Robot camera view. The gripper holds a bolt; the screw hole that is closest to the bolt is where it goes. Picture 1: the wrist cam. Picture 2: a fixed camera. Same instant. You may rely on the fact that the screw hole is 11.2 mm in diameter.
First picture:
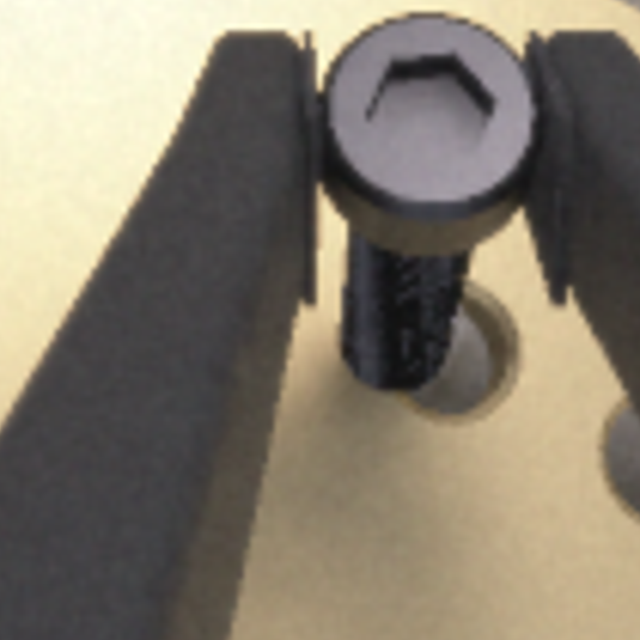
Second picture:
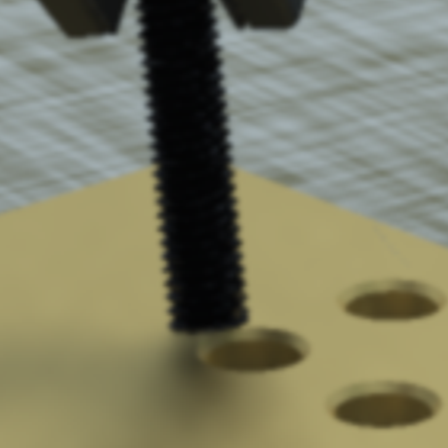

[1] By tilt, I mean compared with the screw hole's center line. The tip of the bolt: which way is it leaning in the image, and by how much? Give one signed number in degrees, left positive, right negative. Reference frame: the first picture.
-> -9°
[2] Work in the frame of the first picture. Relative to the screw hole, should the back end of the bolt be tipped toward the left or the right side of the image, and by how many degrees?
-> Toward the right side, 9 degrees
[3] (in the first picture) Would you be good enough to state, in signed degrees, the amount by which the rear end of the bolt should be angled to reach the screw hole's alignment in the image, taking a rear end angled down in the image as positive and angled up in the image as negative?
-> +8°
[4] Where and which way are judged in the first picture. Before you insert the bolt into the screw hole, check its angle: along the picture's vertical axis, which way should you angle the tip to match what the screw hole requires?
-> Up
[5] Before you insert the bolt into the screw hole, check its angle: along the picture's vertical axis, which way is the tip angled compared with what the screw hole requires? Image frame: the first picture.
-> Down
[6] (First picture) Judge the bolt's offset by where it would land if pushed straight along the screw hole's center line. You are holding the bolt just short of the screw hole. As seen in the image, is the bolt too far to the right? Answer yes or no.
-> No
